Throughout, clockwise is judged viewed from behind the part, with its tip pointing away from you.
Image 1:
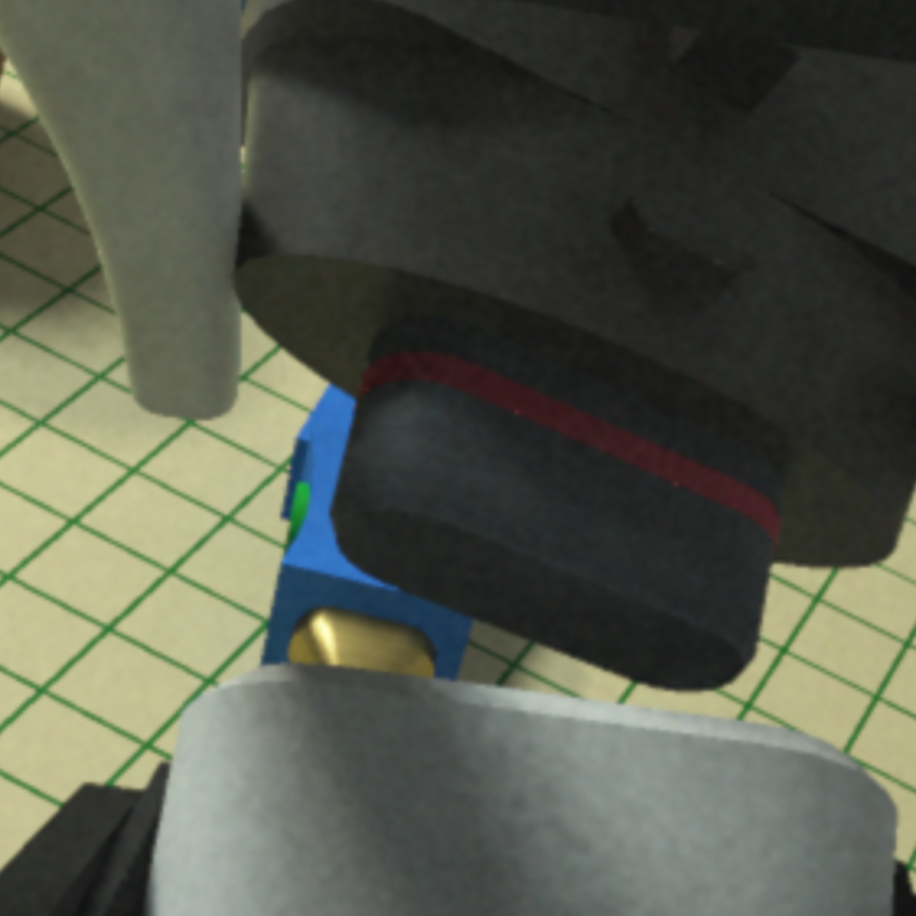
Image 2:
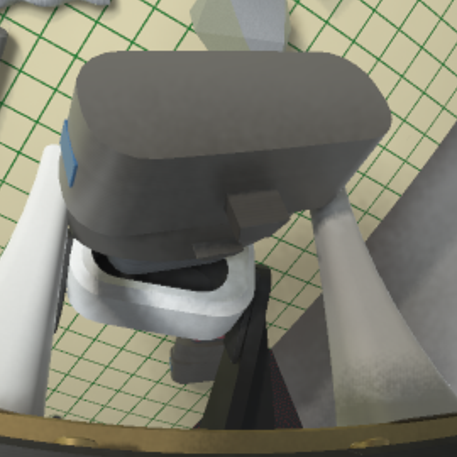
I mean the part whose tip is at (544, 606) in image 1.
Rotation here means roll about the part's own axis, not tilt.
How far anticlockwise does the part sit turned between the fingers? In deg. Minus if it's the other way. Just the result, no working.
+18
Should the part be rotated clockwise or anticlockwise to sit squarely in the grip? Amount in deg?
Clockwise, 18°
